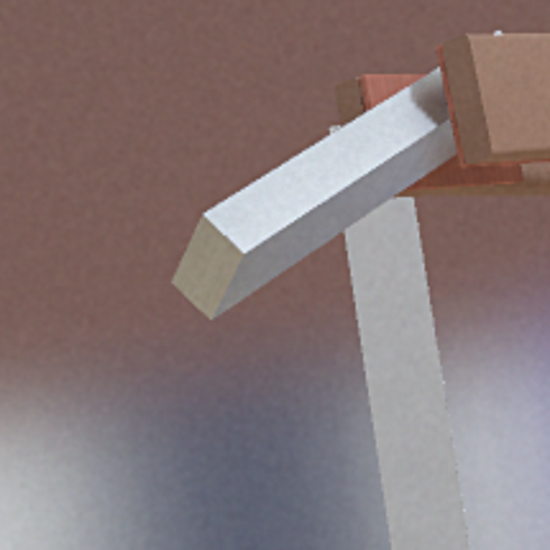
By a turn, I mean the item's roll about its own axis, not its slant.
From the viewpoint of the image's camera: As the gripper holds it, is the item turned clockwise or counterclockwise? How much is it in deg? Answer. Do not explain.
31° counterclockwise
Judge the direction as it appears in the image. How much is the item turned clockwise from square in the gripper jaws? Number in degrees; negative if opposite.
-31
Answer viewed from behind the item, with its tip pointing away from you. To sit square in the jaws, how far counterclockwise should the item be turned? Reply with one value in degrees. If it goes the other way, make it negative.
31
